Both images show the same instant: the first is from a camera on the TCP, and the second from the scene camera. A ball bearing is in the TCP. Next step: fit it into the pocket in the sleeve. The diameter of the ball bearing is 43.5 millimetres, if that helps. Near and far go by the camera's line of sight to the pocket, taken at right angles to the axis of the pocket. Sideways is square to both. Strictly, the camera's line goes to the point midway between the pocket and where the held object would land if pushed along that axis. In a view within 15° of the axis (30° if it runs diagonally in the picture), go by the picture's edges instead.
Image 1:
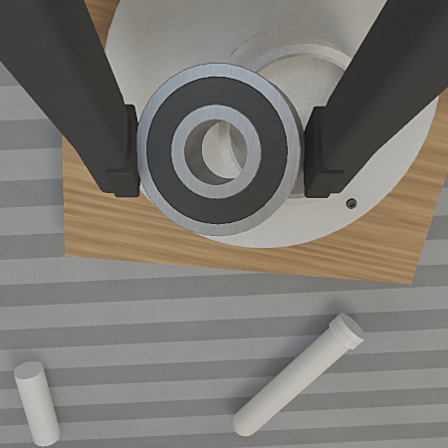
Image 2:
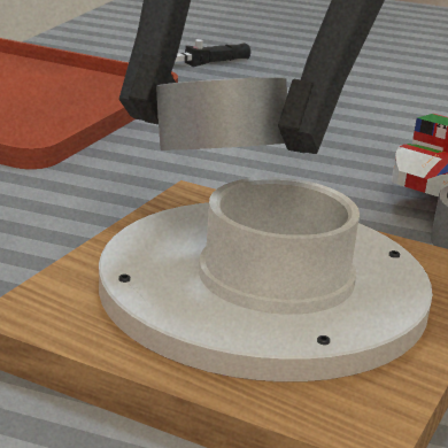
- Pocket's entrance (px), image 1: (299, 130)
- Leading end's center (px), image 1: (229, 149)
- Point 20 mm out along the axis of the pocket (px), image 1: (309, 150)
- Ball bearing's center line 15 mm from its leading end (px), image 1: (219, 151)
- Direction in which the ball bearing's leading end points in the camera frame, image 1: [0.19, -0.26, 0.95]
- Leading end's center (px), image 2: (224, 146)
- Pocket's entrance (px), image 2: (284, 205)
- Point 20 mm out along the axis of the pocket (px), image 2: (290, 150)
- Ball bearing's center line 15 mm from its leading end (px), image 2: (222, 101)
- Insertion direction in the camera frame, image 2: [-0.06, 0.87, 0.48]
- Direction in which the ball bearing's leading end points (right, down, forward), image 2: [0.06, 0.98, 0.17]
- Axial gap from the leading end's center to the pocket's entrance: 17.1 mm
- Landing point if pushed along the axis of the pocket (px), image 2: (221, 193)
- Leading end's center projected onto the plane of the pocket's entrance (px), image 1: (226, 132)
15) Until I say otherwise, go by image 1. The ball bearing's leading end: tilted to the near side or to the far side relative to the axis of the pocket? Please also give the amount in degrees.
Far side, 19 deg
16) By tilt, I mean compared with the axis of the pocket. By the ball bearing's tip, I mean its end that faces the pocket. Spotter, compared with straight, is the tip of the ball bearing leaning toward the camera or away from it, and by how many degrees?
Away from the camera, 19°
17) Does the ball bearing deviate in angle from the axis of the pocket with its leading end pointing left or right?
Right
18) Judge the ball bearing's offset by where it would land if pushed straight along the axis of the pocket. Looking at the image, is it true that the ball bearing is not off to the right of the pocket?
Yes
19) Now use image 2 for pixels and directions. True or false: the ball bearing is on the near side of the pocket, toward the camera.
False
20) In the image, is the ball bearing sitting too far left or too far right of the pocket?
Left
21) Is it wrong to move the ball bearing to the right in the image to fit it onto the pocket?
No
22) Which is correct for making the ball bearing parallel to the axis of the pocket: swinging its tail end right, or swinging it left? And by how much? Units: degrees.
Right, 8 deg
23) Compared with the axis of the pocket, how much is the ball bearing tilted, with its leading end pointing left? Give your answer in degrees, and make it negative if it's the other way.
-8
